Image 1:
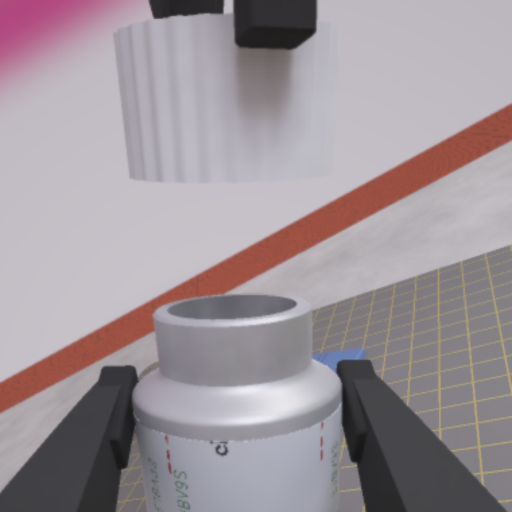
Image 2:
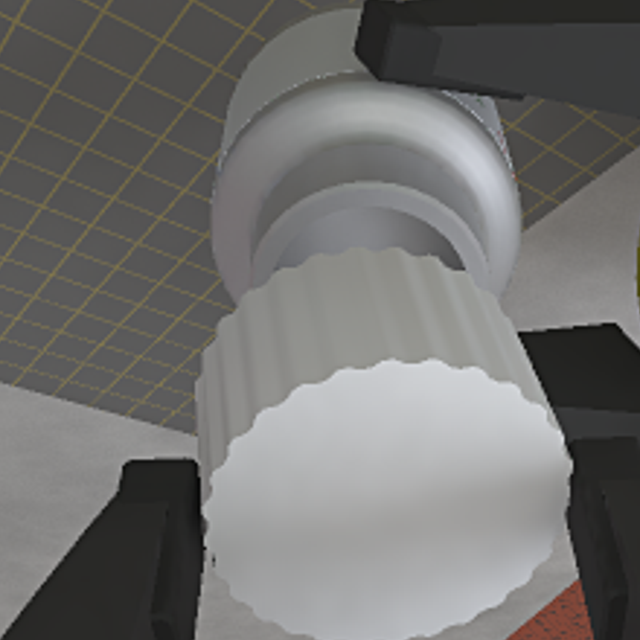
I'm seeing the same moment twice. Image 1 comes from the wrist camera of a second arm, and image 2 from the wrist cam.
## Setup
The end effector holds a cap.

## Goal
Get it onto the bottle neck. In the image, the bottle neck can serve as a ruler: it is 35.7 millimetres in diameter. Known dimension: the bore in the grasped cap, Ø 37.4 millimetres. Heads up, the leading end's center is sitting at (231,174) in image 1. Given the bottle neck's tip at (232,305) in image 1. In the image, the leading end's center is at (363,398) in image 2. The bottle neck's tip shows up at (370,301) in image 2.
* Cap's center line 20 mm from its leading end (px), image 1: (228,58)
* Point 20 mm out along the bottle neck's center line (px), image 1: (226,210)
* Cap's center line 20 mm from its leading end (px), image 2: (388,499)
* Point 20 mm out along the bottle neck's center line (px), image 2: (374,378)
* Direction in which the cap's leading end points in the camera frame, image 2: [-0.19, -0.68, 0.71]
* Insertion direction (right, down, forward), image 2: [-0.07, -0.69, 0.72]
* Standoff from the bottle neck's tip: 27.0 mm
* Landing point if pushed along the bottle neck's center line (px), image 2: (359,290)
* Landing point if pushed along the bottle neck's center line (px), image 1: (237,303)

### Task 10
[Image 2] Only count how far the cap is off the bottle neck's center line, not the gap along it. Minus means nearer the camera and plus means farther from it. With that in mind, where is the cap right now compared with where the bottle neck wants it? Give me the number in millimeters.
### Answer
-1.8 mm

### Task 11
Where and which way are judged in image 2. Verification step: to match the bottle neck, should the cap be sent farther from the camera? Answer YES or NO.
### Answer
YES

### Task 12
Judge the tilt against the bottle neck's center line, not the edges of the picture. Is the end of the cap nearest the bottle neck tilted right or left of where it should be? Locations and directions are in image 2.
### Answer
left

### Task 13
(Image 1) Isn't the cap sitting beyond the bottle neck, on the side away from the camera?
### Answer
Yes

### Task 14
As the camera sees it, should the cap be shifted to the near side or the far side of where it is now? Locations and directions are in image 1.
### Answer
the near side
